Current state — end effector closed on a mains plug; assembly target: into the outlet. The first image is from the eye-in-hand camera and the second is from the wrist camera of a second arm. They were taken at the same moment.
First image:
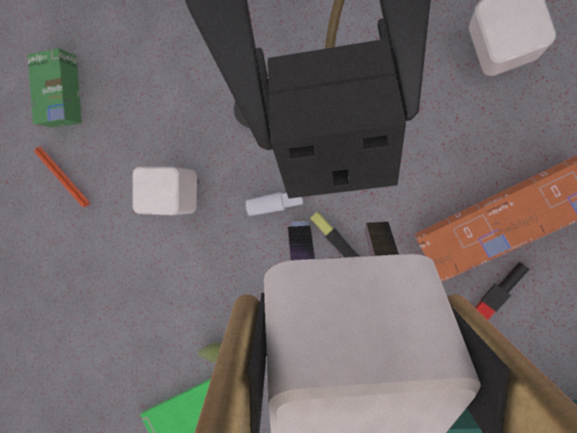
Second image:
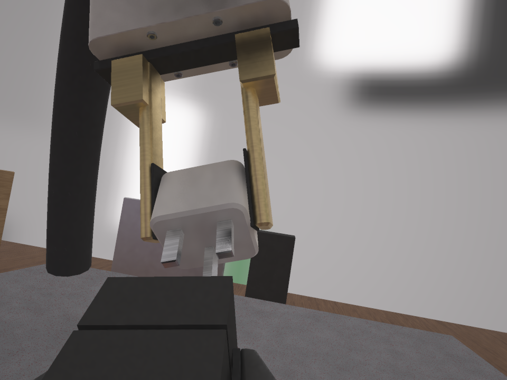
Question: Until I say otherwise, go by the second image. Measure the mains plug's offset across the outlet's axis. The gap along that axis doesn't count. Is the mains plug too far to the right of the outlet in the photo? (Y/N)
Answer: Y
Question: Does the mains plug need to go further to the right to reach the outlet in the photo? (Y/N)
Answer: N
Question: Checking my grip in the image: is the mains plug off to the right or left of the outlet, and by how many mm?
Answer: Right, 5.7 mm
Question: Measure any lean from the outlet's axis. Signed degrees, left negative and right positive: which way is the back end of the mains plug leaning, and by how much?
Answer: -8°
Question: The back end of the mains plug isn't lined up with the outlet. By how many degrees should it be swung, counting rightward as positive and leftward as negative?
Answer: +8°
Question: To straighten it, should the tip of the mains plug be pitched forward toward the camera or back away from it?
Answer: The tip should be pitched forward toward the camera.
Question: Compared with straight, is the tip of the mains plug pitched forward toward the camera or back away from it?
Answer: The tip is pitched back away from the camera.
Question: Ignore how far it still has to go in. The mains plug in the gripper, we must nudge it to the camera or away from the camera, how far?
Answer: To the camera, 3.0 mm.
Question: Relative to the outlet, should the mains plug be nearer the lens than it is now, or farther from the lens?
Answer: Nearer
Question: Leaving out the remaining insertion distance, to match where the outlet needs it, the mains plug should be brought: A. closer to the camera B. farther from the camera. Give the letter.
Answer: A
